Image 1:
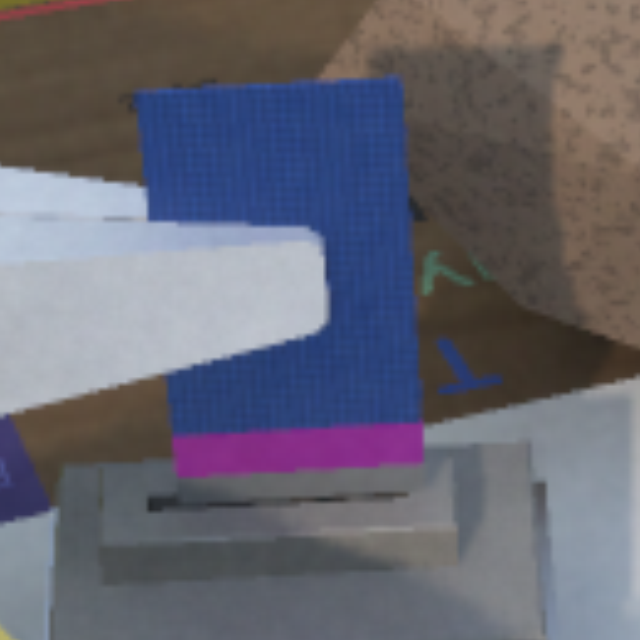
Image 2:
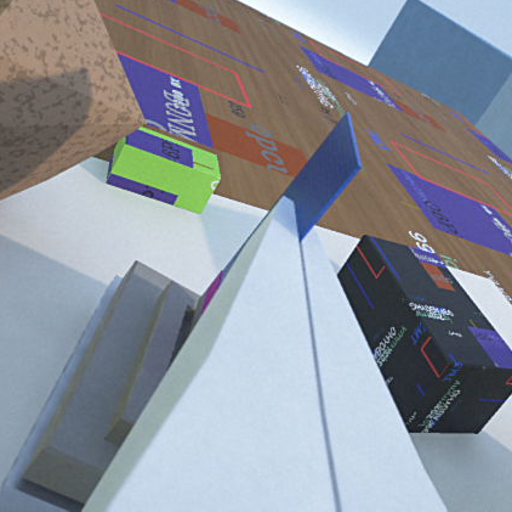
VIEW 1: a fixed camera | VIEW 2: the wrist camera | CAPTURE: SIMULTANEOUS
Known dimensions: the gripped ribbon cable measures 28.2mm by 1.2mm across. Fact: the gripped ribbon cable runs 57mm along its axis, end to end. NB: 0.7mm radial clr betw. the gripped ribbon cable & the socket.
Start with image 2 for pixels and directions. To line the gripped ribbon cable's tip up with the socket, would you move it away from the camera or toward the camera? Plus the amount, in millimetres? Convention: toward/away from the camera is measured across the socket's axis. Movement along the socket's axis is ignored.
3.2 mm toward
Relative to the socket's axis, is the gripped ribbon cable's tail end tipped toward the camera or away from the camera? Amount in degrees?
0°
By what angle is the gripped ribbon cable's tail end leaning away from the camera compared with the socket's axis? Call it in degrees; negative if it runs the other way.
0
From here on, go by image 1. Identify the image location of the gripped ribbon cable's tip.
(302, 494)
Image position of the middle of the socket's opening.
(277, 495)
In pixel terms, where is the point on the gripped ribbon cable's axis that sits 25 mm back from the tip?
(288, 322)
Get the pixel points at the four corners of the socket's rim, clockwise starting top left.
(148, 495), (405, 481), (406, 496), (147, 509)
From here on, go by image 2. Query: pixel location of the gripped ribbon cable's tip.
(189, 341)
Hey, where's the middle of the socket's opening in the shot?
(180, 352)
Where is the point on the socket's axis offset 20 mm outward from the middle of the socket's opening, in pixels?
(233, 284)
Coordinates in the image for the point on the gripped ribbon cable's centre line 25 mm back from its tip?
(256, 258)
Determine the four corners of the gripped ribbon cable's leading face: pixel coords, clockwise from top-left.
(198, 299), (202, 302), (178, 394), (172, 391)
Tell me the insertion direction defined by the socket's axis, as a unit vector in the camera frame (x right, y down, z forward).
[-0.60, 0.76, 0.26]
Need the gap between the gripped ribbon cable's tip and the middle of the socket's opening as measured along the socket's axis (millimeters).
0.9
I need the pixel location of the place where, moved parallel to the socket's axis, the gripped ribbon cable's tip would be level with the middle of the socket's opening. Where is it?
(187, 344)
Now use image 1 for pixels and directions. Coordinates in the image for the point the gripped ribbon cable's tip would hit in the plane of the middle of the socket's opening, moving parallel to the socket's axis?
(303, 500)
